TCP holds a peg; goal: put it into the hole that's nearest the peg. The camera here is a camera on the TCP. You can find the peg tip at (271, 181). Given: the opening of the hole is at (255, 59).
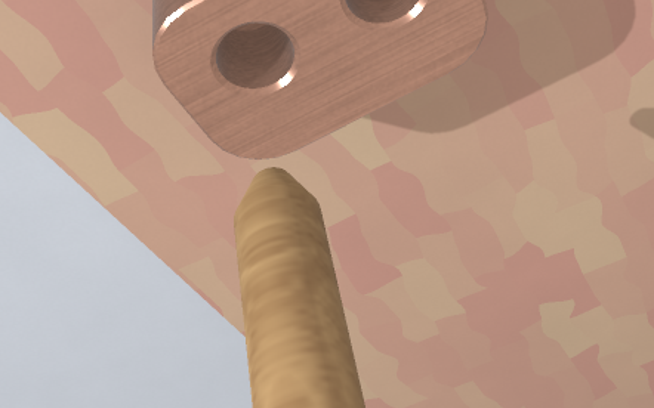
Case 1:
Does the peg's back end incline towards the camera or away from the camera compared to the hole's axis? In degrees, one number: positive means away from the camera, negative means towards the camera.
0
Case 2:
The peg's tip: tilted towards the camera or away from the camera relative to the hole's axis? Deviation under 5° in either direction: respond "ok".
ok
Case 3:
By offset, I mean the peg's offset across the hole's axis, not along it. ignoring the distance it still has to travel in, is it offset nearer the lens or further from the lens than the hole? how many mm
further from the lens, 3.7 mm
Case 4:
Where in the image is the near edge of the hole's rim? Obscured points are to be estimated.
(250, 26)
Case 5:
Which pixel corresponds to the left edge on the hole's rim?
(216, 66)
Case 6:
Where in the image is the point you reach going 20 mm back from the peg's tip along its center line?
(288, 285)
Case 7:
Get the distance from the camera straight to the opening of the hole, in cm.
14.1 cm
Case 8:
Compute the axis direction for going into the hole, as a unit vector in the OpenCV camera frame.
[-0.15, -0.59, 0.79]
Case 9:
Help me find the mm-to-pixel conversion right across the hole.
5.7
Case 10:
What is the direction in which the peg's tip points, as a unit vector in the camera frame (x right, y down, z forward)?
[-0.15, -0.59, 0.79]
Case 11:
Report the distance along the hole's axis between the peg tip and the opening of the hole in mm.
27.2 mm
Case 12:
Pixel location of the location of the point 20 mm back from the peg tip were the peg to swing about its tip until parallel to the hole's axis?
(288, 285)
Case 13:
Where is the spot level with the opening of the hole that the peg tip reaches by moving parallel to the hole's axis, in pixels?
(254, 77)
